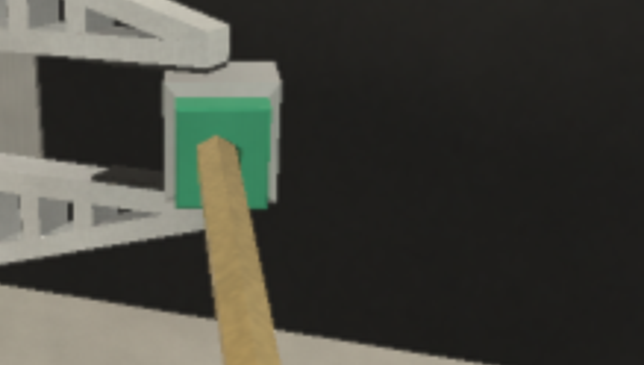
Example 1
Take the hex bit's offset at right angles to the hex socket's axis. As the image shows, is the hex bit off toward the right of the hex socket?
No

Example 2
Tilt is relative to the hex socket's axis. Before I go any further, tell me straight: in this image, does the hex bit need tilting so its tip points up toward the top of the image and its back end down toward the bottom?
No

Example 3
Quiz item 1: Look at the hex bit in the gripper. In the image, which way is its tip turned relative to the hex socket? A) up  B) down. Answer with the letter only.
A

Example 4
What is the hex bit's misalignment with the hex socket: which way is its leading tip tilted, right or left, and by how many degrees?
Left, 3 degrees

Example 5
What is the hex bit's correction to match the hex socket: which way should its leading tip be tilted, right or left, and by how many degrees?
Right, 3 degrees

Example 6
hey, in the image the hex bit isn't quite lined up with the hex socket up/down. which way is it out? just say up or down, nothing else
up
